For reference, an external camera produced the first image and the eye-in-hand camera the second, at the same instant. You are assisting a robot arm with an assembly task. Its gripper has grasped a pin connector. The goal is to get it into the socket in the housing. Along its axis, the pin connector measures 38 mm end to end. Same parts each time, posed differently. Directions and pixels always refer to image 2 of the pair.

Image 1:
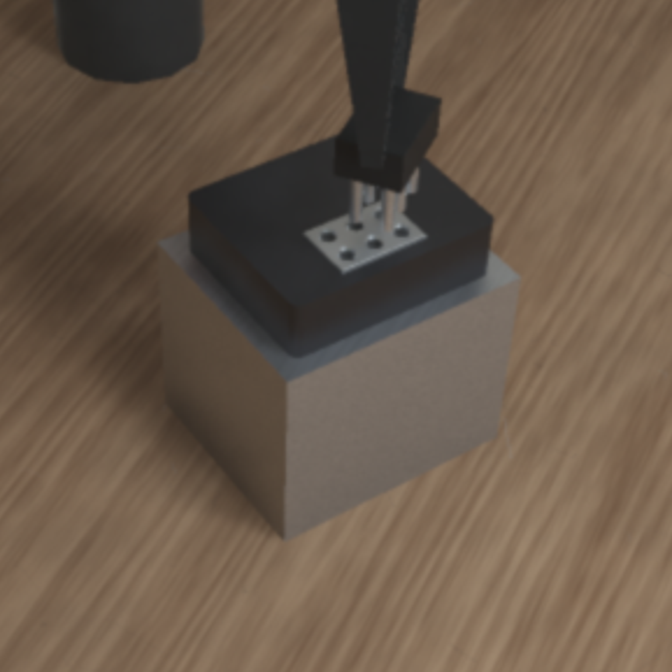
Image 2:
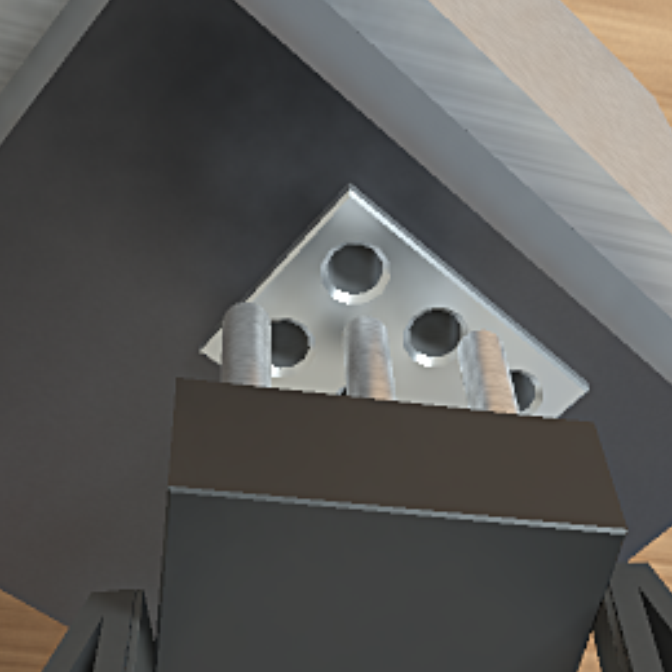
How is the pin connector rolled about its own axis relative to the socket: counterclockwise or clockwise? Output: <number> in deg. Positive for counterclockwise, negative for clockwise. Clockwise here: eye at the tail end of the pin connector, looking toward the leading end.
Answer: 33
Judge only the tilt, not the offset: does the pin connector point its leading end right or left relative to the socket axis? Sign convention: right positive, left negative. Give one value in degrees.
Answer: 0
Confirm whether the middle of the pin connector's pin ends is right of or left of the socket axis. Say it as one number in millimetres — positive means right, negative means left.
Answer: -4.8
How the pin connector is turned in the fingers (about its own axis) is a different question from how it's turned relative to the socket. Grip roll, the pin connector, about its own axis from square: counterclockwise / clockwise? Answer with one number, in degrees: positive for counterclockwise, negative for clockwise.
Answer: -12
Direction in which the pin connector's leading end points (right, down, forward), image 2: [-0.08, -0.67, 0.74]

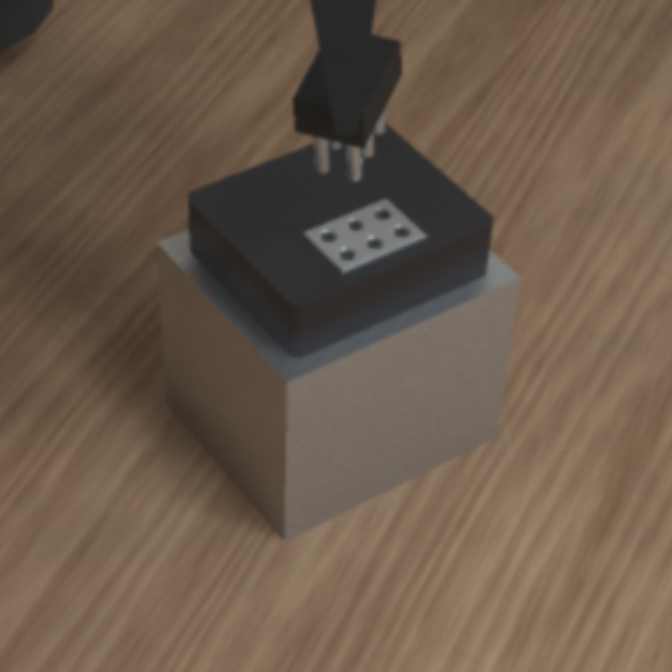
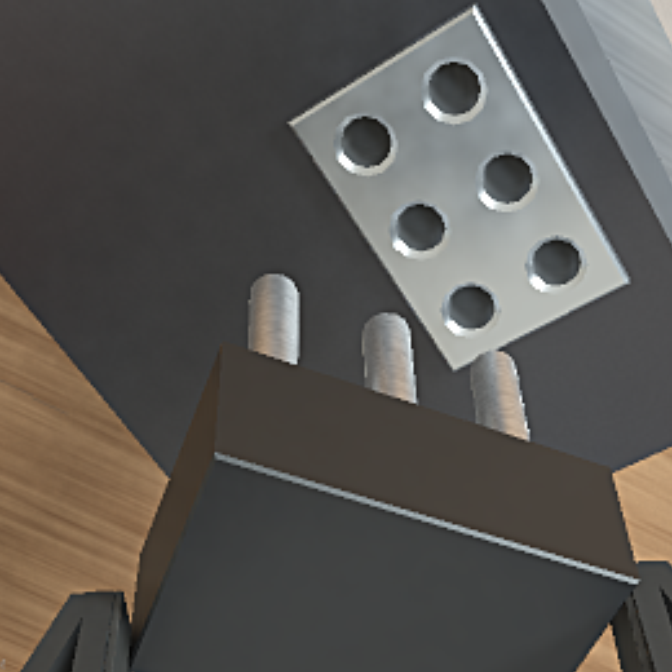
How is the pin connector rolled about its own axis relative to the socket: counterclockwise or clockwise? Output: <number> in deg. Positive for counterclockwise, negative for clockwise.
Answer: 34
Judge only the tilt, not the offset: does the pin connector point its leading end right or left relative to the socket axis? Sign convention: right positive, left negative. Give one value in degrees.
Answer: -9
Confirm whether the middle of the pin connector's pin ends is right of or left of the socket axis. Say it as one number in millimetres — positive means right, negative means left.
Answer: -6.7
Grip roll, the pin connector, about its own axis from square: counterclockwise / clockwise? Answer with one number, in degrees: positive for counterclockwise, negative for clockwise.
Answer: -25
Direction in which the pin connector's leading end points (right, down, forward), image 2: [-0.05, -0.69, 0.72]

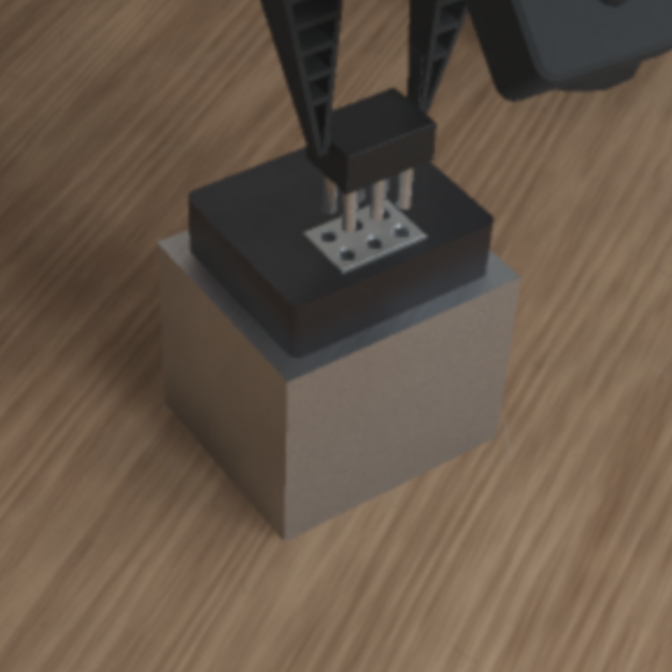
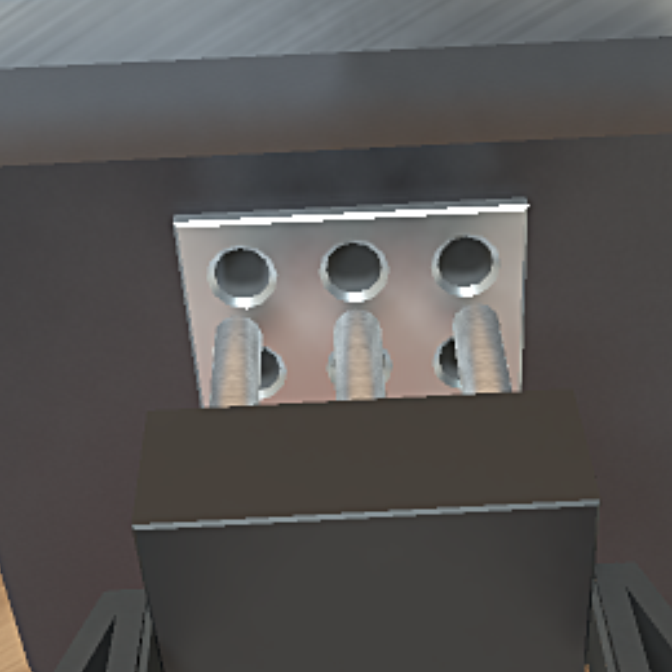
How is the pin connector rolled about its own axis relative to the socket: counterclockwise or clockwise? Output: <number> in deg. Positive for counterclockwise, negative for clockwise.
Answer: 0
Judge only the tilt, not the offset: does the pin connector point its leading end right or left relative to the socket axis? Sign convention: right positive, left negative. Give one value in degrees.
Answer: 0
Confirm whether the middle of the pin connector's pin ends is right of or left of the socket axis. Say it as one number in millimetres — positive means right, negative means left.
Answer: 0.0
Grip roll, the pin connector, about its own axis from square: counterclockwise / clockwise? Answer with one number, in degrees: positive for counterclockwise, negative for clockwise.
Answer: 0
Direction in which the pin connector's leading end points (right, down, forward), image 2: [-0.05, -0.69, 0.72]

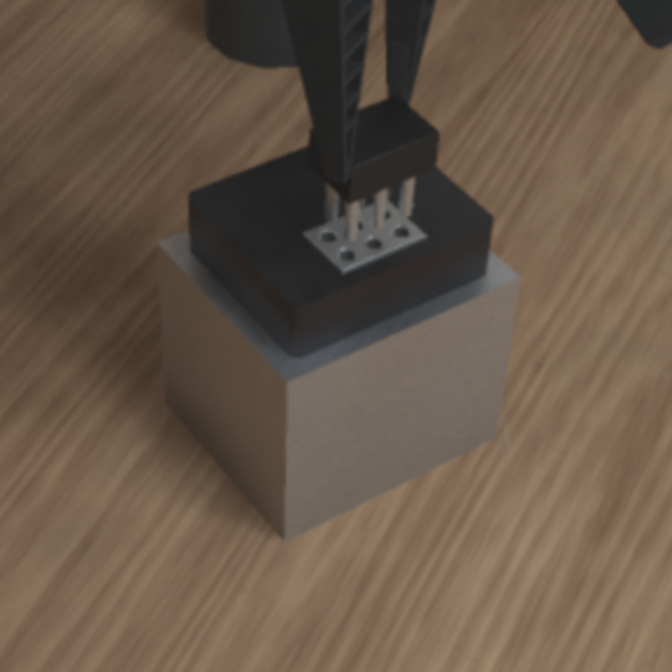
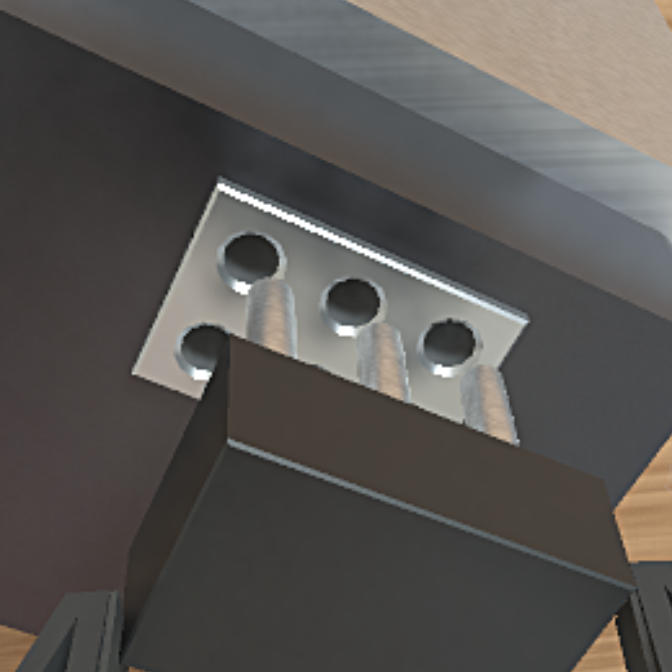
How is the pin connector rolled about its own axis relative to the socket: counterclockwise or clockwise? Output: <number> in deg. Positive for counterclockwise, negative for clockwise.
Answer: 1
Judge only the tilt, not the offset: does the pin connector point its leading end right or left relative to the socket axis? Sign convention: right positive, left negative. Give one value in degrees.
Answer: -1
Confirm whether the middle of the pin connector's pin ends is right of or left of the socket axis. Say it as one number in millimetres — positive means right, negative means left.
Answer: 2.4
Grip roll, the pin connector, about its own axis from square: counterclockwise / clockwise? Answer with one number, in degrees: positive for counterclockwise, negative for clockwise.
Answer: -28
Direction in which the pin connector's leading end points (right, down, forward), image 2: [-0.07, -0.66, 0.75]

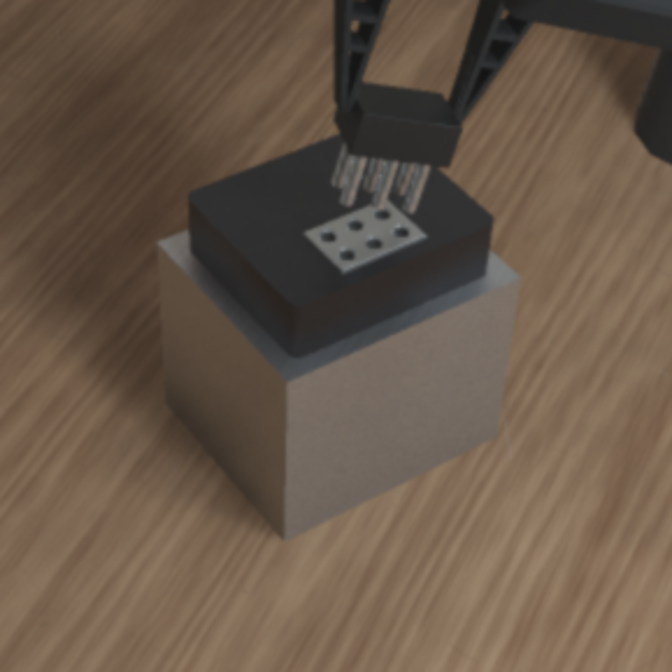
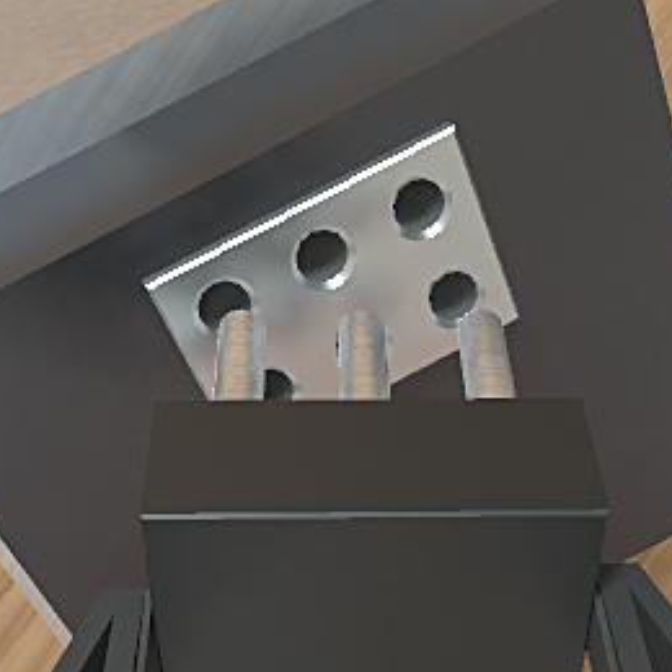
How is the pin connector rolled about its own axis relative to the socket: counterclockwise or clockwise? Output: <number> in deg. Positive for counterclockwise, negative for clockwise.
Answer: -21
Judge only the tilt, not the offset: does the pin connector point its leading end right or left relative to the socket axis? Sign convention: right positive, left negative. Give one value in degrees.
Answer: 16
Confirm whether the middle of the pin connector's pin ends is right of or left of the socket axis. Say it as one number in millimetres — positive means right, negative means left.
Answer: -2.7
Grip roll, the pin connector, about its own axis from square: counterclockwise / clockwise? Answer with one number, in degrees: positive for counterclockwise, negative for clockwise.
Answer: -3
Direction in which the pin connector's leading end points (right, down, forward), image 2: [-0.05, -0.69, 0.72]
